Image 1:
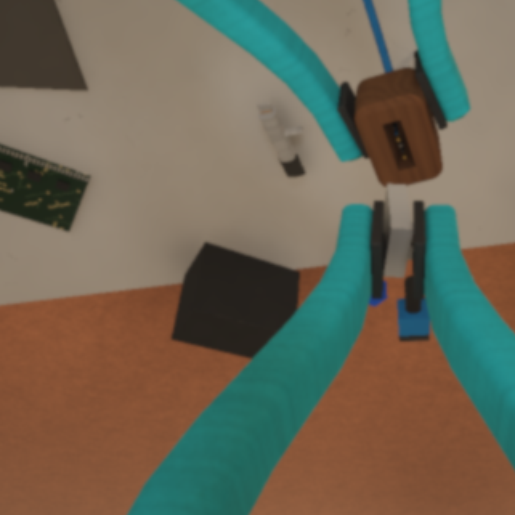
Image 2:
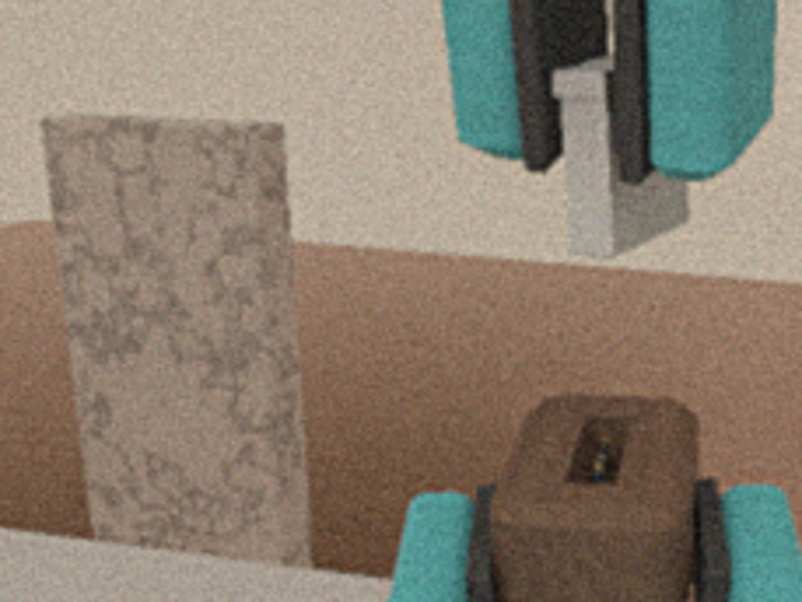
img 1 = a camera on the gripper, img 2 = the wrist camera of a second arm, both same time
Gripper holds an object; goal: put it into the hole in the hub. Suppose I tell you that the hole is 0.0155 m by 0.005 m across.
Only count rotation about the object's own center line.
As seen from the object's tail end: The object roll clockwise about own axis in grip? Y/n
yes
